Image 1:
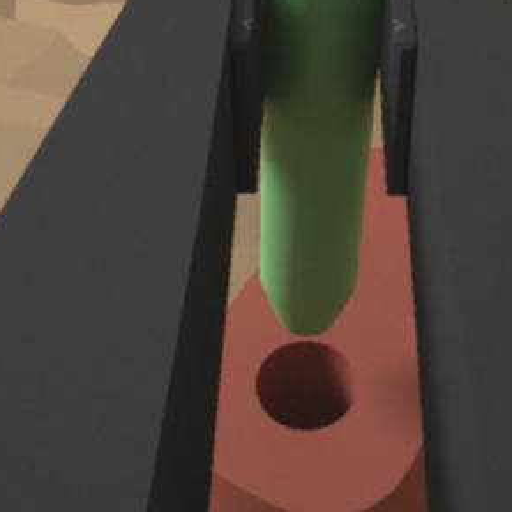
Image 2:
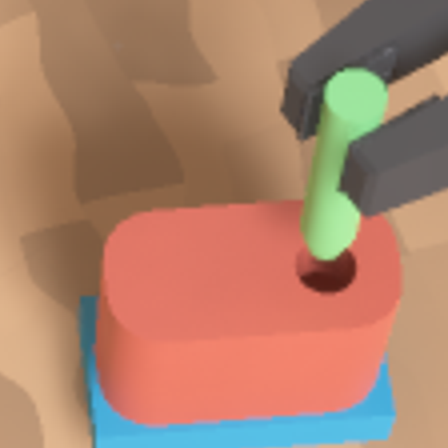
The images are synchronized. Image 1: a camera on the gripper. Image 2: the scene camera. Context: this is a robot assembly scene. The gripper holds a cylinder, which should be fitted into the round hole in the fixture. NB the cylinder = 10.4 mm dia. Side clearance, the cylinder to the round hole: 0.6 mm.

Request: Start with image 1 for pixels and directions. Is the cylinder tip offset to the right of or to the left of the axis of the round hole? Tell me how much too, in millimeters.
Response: Left, 0.1 mm
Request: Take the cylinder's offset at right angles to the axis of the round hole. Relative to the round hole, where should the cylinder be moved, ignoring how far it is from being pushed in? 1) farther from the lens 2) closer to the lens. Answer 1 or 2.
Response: 2
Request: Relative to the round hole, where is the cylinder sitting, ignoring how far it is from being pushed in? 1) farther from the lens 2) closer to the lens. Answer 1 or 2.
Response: 1
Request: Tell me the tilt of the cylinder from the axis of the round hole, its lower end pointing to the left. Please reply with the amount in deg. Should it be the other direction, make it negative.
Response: 1
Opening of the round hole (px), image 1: (306, 383)
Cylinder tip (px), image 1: (307, 311)
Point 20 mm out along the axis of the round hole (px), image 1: (308, 267)
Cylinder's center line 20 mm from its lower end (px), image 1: (314, 182)
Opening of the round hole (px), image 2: (325, 266)
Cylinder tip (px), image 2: (324, 243)
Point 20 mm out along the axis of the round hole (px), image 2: (338, 214)
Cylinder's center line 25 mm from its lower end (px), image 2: (339, 173)
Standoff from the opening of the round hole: 10.7 mm
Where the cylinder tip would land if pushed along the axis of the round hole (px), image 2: (318, 270)
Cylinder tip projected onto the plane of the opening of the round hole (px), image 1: (305, 370)
